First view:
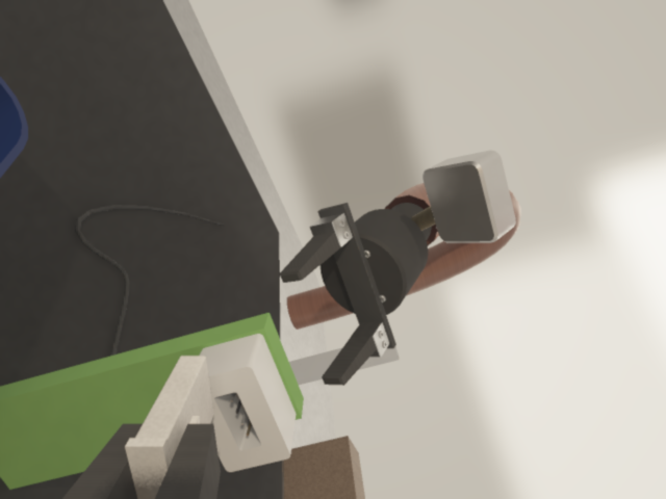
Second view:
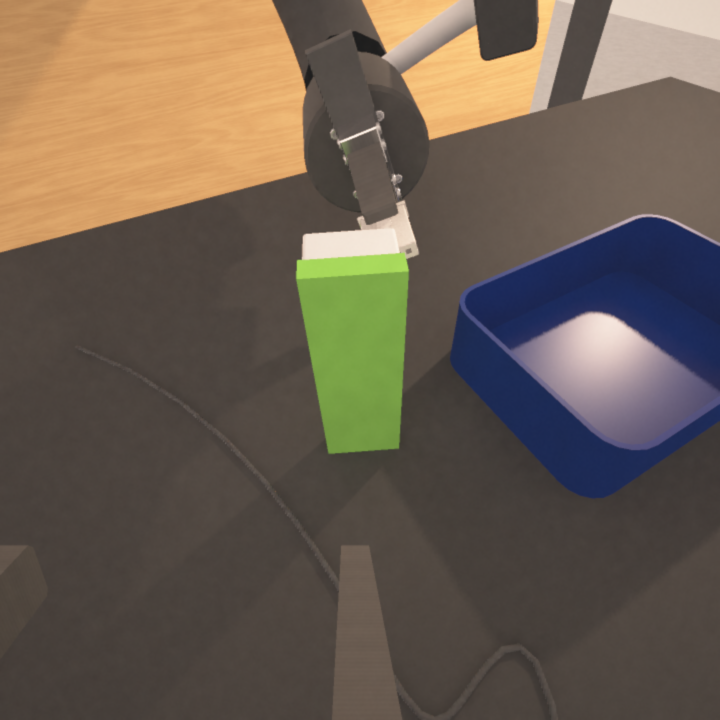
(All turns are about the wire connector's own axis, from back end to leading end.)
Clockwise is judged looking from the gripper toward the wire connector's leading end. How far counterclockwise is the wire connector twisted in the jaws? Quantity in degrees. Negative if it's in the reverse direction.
0
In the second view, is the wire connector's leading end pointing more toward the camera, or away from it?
Toward
